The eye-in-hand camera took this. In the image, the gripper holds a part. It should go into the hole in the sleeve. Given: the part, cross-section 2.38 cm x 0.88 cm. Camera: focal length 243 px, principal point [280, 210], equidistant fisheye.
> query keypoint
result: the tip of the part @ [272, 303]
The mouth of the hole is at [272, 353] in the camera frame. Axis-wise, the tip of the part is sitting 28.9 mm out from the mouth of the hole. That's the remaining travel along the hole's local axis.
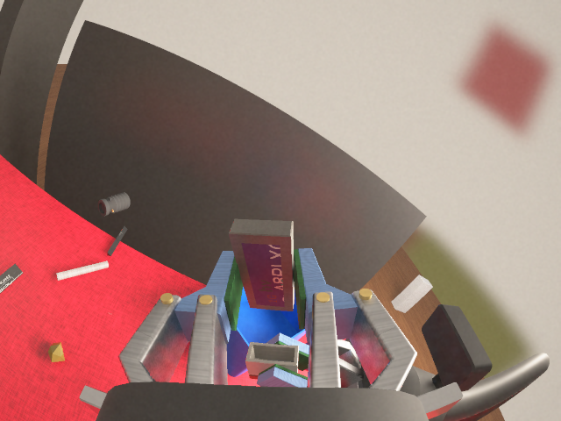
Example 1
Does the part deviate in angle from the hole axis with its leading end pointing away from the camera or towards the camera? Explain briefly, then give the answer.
If it were straight, the part would be seen about 46° from end-on
It's seen about 30° from end-on
Its rear end leans 46 - 30 = 16° towards the camera, so its leading end points away from the camera
So: away
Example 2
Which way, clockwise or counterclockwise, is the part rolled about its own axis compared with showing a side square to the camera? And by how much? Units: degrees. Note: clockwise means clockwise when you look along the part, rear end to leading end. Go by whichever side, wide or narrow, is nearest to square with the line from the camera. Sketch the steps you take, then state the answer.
Across its leading end, its midline runs from [252, 301] to [293, 305]
Square to the camera, that would run from [251, 306] to [292, 300]
So it's rolled about 15° clockwise
So: 15 deg clockwise
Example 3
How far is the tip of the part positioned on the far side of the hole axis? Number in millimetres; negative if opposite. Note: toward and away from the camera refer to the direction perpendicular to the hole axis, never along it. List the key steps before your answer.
Leading end at [272, 303], hole at [272, 353]
Gap along the axis ≈ 28.9 mm
Pushed straight in, it lands at [274, 335]
Its miss has a component of 18.1 px away from the camera
Scale that way ≈ 1.26 px/mm
Offset = 18.1 / 1.26 = 14.4 mm
So: 14.4
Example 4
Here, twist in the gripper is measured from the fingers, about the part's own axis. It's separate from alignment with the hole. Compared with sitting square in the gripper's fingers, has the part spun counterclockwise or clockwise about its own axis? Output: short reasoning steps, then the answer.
Across its leading end, its midline runs from [252, 301] to [293, 305]
Square in the fingers, that would run from [251, 304] to [293, 302]
So it's rolled about 8° clockwise
So: clockwise
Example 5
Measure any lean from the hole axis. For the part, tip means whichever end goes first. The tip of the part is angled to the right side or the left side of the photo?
It is angled to the right side.
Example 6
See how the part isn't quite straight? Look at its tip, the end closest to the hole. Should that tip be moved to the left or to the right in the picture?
Left
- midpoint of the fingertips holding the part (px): [267, 265]
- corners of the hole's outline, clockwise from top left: [252, 344], [295, 347], [293, 362], [249, 358]
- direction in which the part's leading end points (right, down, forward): [0.05, 0.78, 0.62]
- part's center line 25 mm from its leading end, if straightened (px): [270, 267]
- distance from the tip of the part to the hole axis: 14.5 mm
